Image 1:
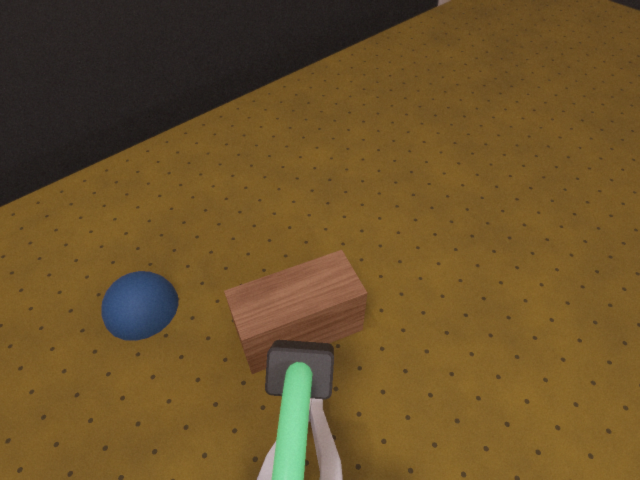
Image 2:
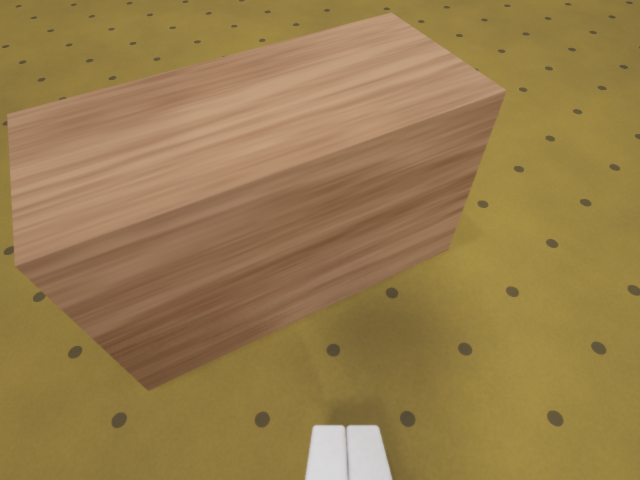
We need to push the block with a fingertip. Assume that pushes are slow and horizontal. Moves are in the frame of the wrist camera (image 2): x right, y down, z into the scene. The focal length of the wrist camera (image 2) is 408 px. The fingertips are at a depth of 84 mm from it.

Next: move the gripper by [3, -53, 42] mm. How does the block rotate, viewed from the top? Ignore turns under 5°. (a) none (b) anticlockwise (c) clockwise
b

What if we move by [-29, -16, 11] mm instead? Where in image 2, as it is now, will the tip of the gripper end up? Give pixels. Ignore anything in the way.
[215, 354]
